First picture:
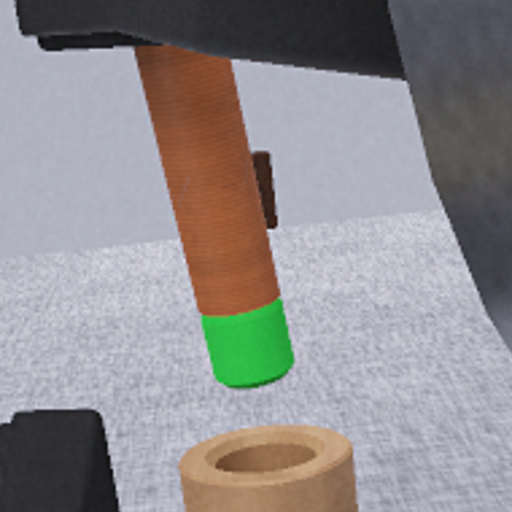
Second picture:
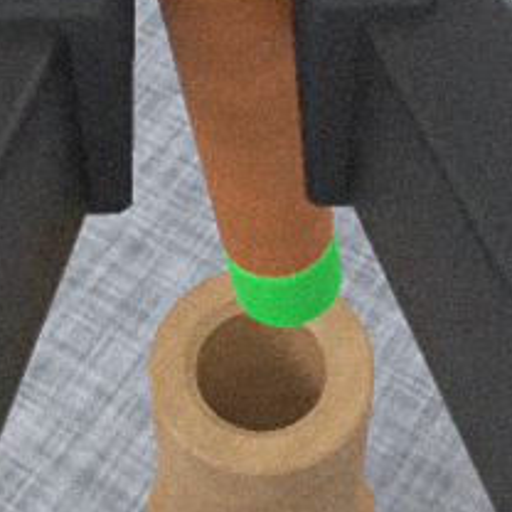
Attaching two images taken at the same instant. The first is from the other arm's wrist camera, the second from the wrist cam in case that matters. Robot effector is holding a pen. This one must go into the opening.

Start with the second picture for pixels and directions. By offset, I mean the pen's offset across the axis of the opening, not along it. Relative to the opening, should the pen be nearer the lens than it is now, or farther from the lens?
Nearer

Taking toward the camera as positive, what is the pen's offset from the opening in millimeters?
-4 mm

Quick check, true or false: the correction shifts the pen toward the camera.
True

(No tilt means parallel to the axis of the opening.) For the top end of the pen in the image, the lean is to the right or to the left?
left

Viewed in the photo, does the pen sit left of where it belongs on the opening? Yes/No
No

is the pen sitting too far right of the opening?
yes

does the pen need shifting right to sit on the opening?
no
